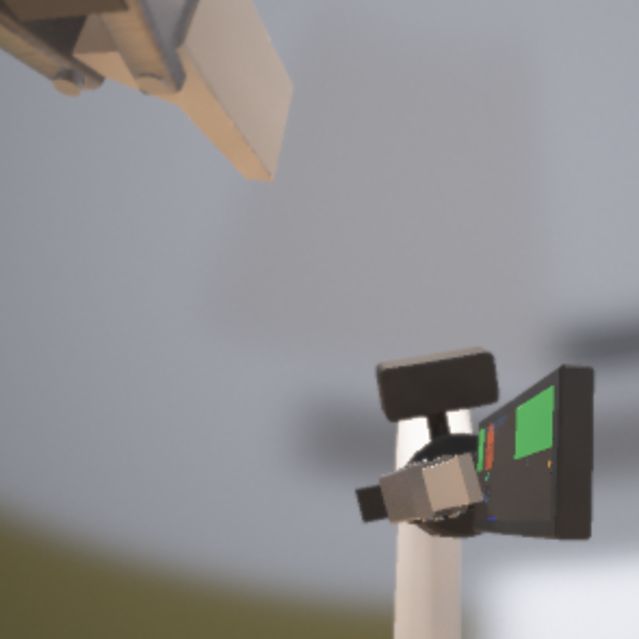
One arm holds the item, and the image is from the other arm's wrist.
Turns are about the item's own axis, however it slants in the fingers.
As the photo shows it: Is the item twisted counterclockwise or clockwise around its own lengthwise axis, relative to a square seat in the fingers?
Clockwise

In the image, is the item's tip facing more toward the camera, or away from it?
Toward

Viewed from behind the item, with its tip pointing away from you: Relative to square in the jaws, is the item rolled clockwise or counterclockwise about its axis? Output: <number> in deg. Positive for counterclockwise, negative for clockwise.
19

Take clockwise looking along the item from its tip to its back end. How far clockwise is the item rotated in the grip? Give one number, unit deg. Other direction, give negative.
19

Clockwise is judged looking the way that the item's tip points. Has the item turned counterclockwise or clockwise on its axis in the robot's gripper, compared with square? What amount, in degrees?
Counterclockwise, 19°
